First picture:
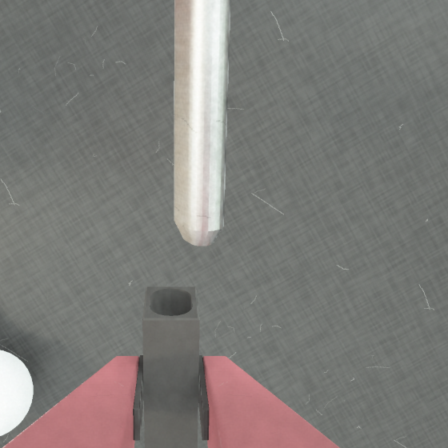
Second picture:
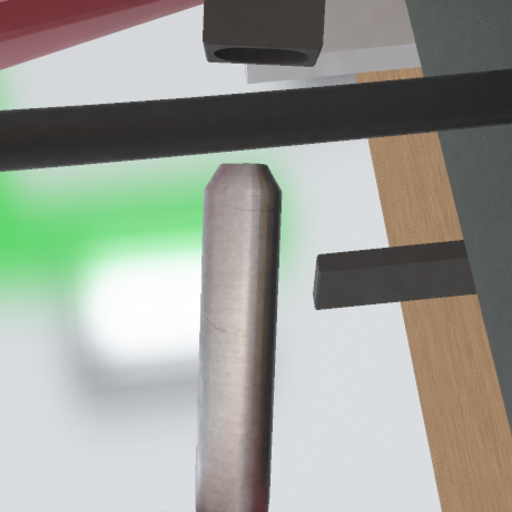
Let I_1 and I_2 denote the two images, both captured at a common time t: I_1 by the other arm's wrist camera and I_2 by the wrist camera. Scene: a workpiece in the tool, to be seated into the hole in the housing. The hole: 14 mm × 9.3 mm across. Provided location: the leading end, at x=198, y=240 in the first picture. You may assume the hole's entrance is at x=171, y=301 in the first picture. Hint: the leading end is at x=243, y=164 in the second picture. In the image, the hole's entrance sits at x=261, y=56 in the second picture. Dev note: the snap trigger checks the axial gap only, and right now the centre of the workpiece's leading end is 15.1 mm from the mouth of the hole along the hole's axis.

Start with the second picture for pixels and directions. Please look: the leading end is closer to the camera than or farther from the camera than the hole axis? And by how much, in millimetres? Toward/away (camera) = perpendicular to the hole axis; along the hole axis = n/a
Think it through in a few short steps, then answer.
The second picture: leading end at x=243, y=164, hole at x=261, y=56
The first picture: leading end at x=198, y=240, hole at x=171, y=301
Let g be the gap along the axis, d the offset away from the second picture's camera, and s the offset to the right in the second picture
s ≈ -2.0 mm
In the second picture it looks 16.0 mm out along the axis: 0.98 g + 0.22 d = 16.0
In the first picture it looks 5.7 mm across the axis (right is positive): 1.0 d = 5.7
Solving: g = 15.0 mm, d = 5.7 mm
Answer: farther, 5.7 mm
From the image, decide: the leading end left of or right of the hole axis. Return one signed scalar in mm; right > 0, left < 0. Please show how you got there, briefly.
Leading end at x=243, y=164, hole at x=261, y=56
Gap along the axis ≈ 15.1 mm
Pushed straight in, it lands at x=248, y=64
Its miss has a component of 13.1 px left
Scale that way ≈ 6.69 px/mm
Offset = 13.1 / 6.69 = 2.0 mm
Answer: -2.0
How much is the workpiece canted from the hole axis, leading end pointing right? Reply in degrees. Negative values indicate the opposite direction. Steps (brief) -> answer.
Leading end at x=243, y=164
50 mm back along its center line: x=232, y=478
If it were straight, that would be at x=229, y=477
The difference has a component of 3.4 px right
At about 6.15 px/mm, that's 3.4 / 6.15 = 0.6 mm
Its rear end leans asin(0.6 / 50) = 1° that way, so its leading end points left
Answer: -1
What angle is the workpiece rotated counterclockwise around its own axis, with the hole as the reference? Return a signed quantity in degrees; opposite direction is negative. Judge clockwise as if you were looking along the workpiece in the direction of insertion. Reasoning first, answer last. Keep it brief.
Across its leading end, its midline runs from x=222, y=165 to x=265, y=164
Matched to the hole, that would run from x=218, y=163 to x=268, y=165
So it's rolled about 27° counterclockwise
Answer: +27
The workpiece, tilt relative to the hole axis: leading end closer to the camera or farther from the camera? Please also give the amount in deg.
0°
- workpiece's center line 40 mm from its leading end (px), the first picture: x=201, y=40
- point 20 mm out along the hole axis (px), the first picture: x=171, y=215
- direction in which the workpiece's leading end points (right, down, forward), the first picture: [0.00, 0.95, 0.30]
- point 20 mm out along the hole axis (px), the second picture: x=254, y=195
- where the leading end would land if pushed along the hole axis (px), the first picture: x=197, y=305
